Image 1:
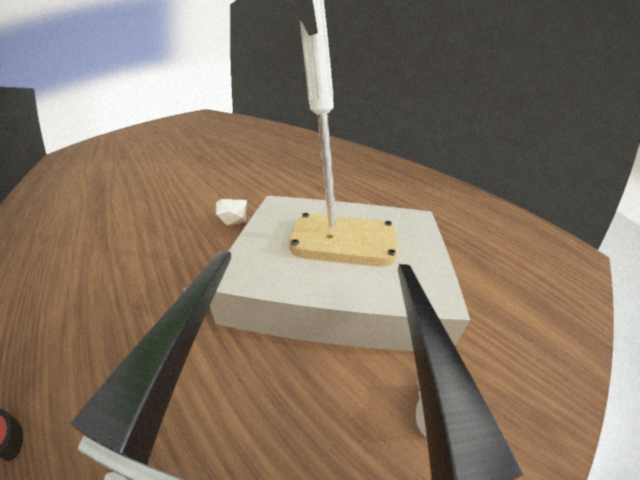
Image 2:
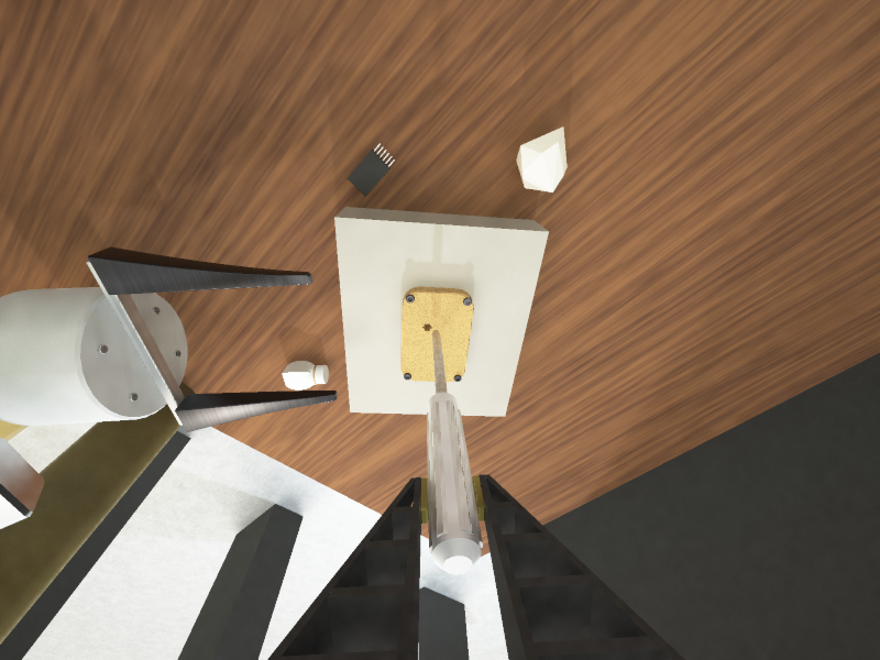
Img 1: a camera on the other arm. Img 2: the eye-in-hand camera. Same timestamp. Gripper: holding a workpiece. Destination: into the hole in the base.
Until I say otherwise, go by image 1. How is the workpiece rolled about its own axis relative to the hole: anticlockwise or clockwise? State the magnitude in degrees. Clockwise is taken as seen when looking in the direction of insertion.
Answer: Can't tell exactly from this view: probably between 3 degrees clockwise and 28 degrees anticlockwise. A closer look or another angle would help.
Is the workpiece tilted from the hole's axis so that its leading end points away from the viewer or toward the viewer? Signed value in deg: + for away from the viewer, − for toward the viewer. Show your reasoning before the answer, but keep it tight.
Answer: Leading end at [332, 226]
50 mm back along its center line: [326, 160]
If it were straight, that would be at [336, 161]
The difference has a component of 0.2 px away from the viewer
At about 0.46 px/mm, that's 0.2 / 0.46 = 0.4 mm
Its tail end leans asin(0.4 / 50) = 0° that way
=> 0
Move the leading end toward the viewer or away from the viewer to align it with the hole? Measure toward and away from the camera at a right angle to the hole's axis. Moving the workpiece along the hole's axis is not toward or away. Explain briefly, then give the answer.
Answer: Image 1: leading end at [332, 226], hole at [329, 236]
Image 2: leading end at [436, 333], hole at [427, 327]
Let g be the gap along the axis, d the offset away from image 1's camera, and s the offset to the right in image 1
s ≈ 2.0 mm
In image 1 it looks 7.6 mm out along the axis: 0.84 g + 0.55 d = 7.6
In image 2 it looks 6.1 mm across the axis (right is positive): 1.0 d + 0.01 s = 6.1
Solving: g = 5.1 mm, d = 6.1 mm
=> Toward
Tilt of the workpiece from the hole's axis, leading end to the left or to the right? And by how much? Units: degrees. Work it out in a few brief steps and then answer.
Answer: Leading end at [332, 226]
50 mm back along its center line: [326, 160]
If it were straight, that would be at [336, 161]
The difference has a component of 9.3 px to the left
At about 1.52 px/mm, that's 9.3 / 1.52 = 6.1 mm
Its tail end leans asin(6.1 / 50) = 7° that way, so its leading end points to the right
=> Right, 7 degrees
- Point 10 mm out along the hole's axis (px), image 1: [329, 224]
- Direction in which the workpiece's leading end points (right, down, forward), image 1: [0.09, 0.83, 0.54]
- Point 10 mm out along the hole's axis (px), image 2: [427, 334]
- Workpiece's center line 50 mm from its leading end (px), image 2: [439, 368]
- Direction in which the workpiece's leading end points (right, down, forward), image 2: [-0.05, -0.40, 0.92]
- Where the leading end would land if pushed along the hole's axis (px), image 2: [435, 329]
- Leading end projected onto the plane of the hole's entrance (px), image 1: [332, 231]
